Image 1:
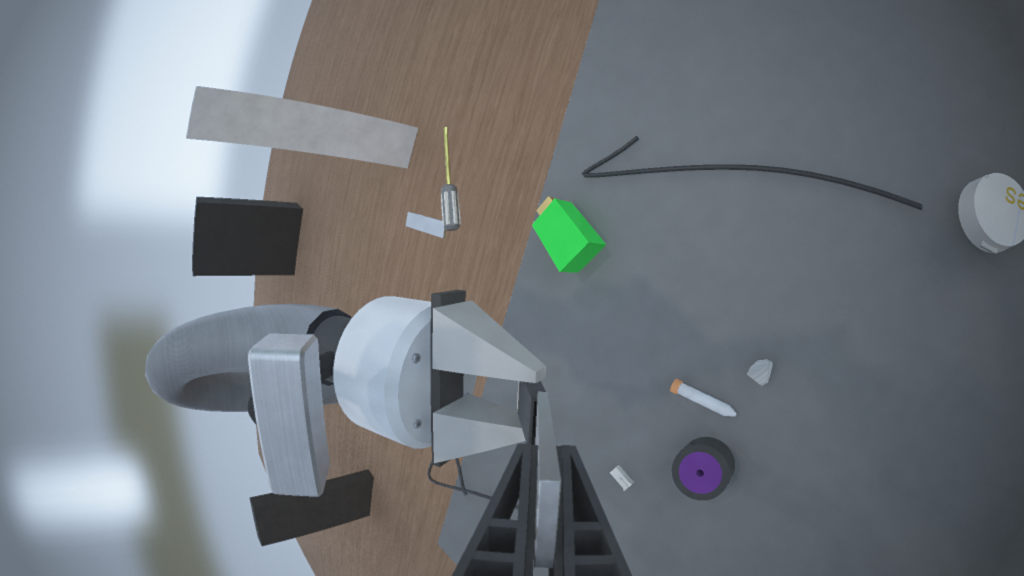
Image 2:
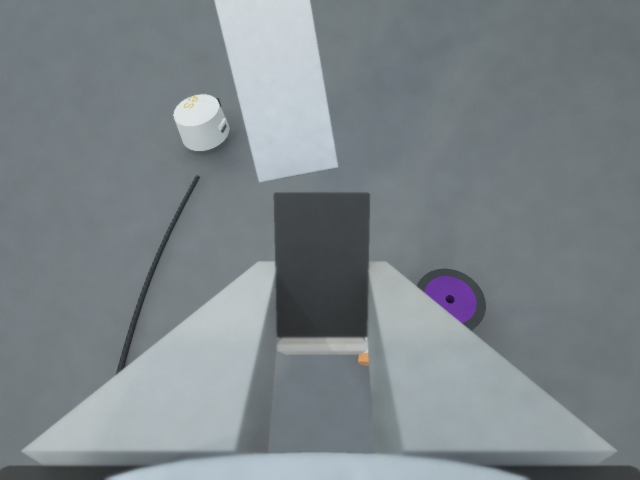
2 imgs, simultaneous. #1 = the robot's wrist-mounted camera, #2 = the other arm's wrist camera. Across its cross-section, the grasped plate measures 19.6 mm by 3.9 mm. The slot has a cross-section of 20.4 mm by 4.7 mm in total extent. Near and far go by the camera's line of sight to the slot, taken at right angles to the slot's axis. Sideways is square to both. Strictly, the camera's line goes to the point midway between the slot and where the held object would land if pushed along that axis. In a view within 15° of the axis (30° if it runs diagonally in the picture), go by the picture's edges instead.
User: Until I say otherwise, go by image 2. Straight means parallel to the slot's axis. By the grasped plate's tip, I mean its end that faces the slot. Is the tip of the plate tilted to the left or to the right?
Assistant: The tip is tilted to the right.
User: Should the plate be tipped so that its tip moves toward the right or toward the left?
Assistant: Its tip should move toward the left.
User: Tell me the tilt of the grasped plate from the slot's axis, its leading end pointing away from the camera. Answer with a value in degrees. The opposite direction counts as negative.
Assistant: +9
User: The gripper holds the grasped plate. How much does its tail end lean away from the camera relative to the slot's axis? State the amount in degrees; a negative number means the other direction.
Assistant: -9
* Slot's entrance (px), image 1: (538, 423)
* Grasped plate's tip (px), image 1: (541, 415)
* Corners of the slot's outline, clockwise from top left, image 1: (534, 401), (545, 401), (542, 445), (531, 445)
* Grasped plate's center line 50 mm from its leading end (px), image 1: (543, 458)
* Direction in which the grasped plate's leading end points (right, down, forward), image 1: [0.06, 0.07, 1.00]
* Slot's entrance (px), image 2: (322, 192)
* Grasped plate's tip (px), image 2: (298, 174)
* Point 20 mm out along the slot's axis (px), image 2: (321, 108)
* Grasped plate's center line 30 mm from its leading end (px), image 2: (271, 39)
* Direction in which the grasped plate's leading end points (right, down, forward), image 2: [0.18, 0.93, 0.32]
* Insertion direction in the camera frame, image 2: [0.00, 0.99, 0.16]
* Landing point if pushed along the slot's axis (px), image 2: (299, 192)
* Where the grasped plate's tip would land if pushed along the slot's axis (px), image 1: (539, 411)
